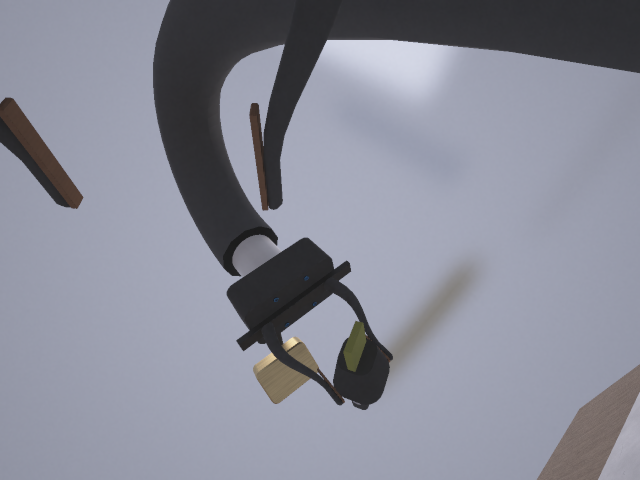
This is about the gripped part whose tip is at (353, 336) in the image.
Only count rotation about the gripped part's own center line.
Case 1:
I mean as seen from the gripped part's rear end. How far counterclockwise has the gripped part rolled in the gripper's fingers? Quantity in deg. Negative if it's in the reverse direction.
-29
